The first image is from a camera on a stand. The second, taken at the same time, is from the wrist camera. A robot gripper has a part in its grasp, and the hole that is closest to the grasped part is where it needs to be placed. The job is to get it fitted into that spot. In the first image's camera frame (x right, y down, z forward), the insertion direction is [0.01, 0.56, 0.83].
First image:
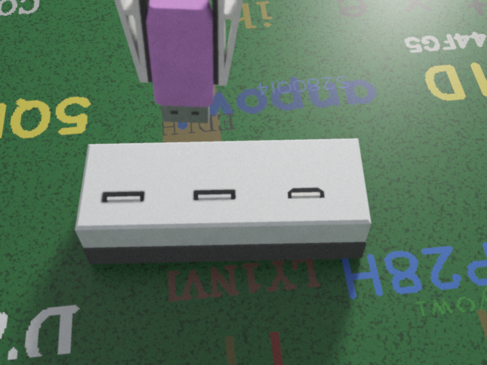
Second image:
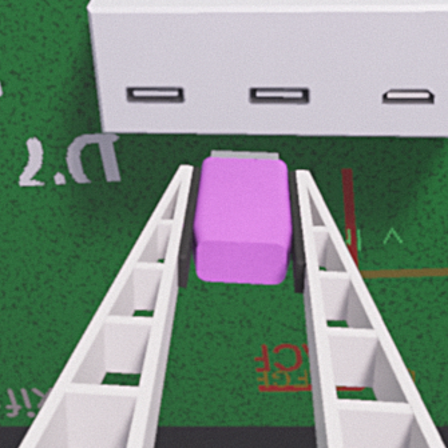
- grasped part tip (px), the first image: (185, 119)
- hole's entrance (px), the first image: (214, 194)
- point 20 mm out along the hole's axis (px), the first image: (211, 165)
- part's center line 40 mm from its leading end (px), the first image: (180, 17)
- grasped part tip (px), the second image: (244, 159)
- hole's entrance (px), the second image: (279, 95)
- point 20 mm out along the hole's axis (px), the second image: (278, 132)
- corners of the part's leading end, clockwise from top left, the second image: (211, 150), (278, 153), (277, 168), (211, 166)
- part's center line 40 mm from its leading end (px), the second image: (241, 246)
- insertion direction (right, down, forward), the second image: [0.12, -0.46, 0.88]
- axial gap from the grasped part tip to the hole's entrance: 41.1 mm
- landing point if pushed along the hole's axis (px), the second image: (251, 80)
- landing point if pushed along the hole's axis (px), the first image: (195, 184)

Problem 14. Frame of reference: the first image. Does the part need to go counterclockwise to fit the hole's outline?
Yes

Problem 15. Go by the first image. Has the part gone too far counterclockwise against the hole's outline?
No

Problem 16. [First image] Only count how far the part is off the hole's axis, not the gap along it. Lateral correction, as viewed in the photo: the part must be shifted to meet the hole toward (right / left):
Right

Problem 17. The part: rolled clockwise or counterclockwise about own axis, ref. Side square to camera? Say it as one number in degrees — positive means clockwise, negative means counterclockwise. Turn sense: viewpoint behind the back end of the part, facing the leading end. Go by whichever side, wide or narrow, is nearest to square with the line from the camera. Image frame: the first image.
7

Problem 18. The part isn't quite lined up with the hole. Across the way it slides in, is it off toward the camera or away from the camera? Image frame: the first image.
away

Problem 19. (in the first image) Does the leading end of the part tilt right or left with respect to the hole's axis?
left

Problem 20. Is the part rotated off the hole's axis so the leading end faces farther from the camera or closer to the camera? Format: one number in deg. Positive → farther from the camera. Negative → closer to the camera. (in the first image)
-8
